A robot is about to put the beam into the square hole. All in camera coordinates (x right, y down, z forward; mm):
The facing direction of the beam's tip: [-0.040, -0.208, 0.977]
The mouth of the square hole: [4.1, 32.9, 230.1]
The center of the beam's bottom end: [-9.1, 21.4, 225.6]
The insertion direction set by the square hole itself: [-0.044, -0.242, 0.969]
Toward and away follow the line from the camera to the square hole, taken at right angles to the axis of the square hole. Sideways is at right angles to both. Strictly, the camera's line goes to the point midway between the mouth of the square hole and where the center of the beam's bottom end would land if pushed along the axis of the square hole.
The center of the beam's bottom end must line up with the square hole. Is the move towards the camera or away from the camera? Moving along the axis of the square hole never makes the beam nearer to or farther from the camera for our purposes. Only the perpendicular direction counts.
away
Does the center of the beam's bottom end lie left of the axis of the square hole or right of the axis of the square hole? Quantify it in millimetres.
left, 12.2 mm
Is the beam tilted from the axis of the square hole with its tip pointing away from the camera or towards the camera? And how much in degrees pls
away, 2°
